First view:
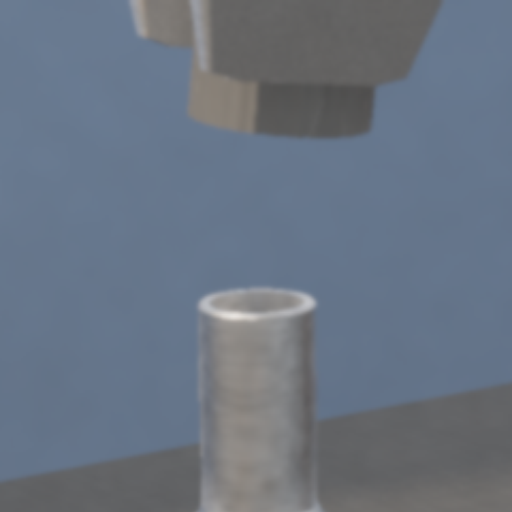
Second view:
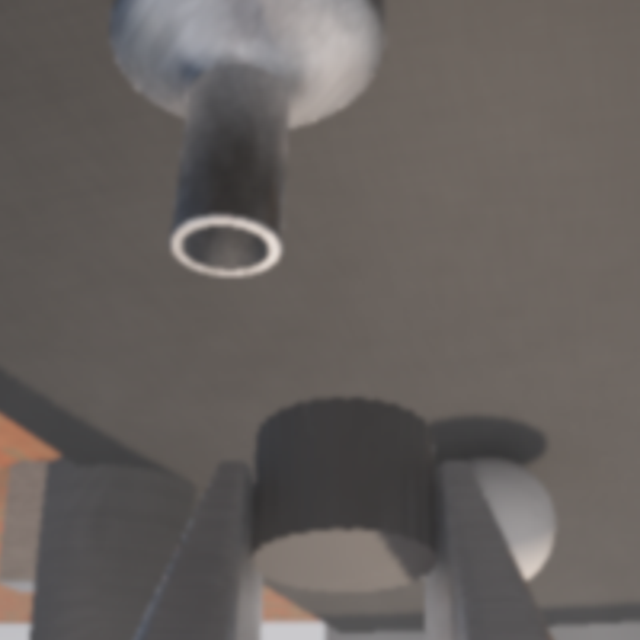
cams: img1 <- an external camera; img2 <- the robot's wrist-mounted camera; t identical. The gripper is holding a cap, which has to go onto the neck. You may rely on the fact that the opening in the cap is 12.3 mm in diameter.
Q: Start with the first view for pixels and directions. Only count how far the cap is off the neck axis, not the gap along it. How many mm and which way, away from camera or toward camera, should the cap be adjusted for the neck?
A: 12 mm away from the camera.
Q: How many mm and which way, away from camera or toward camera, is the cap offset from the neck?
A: 12 mm toward the camera.
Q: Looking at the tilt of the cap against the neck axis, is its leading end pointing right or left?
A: Left
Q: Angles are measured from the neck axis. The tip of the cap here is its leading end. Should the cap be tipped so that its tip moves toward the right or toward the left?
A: Its tip should move toward the right.
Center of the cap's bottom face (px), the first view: (279, 121)
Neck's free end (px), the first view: (256, 302)
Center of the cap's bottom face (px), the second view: (344, 439)
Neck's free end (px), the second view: (225, 248)
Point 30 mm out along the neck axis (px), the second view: (202, 550)
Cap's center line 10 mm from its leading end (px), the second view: (344, 543)
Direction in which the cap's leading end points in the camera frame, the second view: [0.00, -0.91, 0.42]
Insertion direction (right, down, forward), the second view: [0.02, -0.95, 0.32]
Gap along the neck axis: 19 mm
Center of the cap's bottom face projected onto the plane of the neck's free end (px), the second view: (348, 258)
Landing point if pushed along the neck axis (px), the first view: (281, 332)
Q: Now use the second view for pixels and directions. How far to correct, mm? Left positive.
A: 12 mm
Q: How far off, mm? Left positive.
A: -12 mm
